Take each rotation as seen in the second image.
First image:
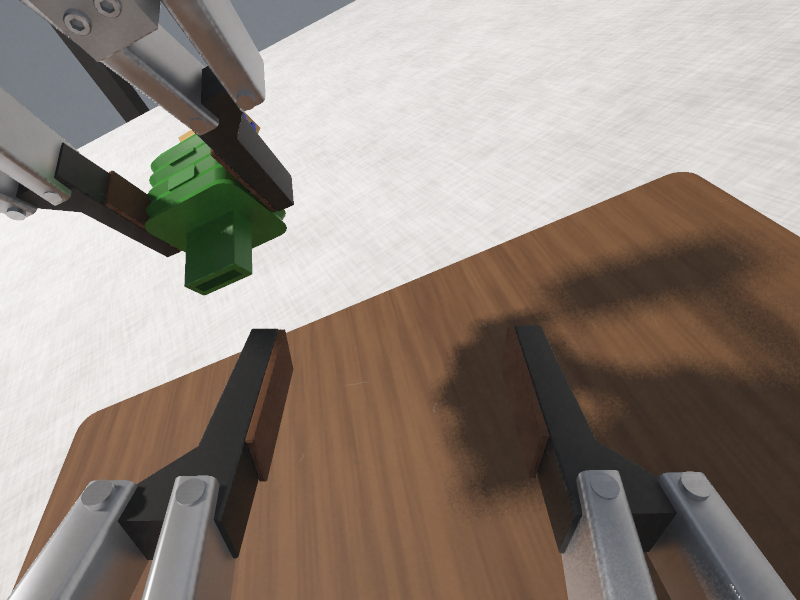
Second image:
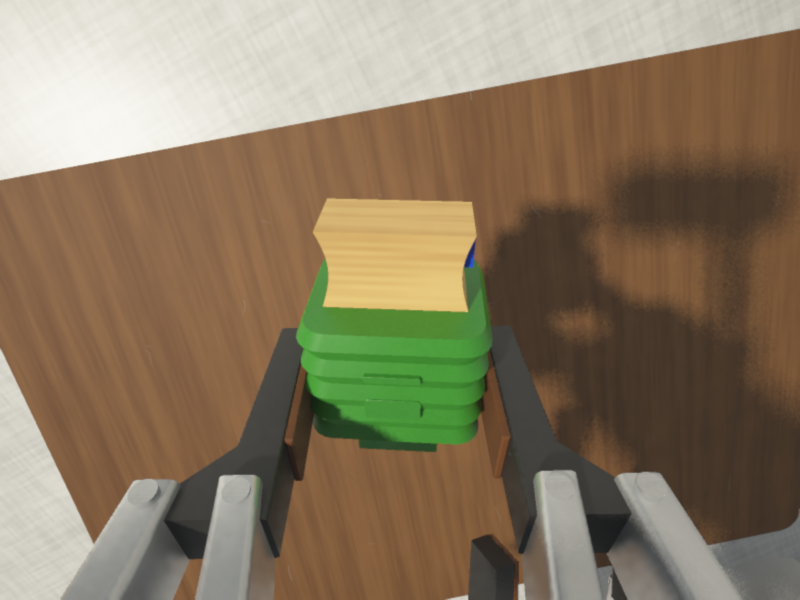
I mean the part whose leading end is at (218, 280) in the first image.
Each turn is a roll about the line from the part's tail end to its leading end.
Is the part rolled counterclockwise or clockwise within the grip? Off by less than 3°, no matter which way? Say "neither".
Clockwise
